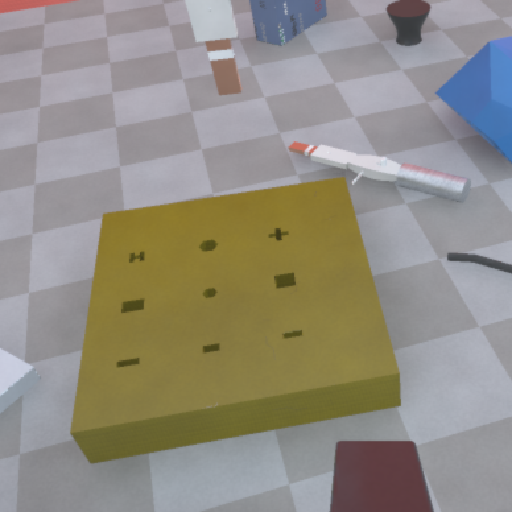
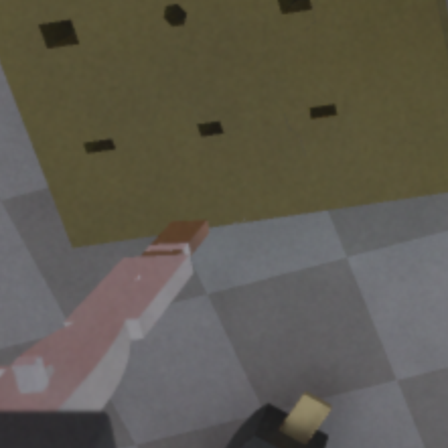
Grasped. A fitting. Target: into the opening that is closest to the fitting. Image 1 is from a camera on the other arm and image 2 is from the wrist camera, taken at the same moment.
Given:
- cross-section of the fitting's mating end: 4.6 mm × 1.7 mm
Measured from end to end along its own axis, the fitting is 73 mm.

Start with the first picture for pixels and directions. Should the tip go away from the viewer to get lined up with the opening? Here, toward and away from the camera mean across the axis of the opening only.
No
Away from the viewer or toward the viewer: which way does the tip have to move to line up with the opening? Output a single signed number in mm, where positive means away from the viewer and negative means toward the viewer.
-7
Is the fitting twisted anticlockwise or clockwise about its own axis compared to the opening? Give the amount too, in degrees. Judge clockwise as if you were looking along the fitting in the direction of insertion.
Clockwise, 5°
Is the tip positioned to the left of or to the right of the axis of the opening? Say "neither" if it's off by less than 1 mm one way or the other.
Left
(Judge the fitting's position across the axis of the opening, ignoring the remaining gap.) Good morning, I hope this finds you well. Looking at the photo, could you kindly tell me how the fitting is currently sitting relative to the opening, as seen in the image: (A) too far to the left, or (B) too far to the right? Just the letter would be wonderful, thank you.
A
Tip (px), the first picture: (230, 92)
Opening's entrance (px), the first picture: (292, 334)
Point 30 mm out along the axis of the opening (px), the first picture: (274, 247)
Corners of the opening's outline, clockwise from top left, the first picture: (283, 332), (301, 329), (302, 335), (283, 338)
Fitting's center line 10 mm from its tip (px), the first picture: (218, 43)
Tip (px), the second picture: (190, 226)
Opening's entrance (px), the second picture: (322, 111)
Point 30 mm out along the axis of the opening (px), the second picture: (287, 171)
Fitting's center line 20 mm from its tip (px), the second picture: (129, 300)
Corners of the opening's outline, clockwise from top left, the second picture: (308, 108), (334, 104), (337, 114), (311, 119)
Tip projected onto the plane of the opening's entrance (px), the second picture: (299, 77)
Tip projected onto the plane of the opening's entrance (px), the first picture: (280, 317)
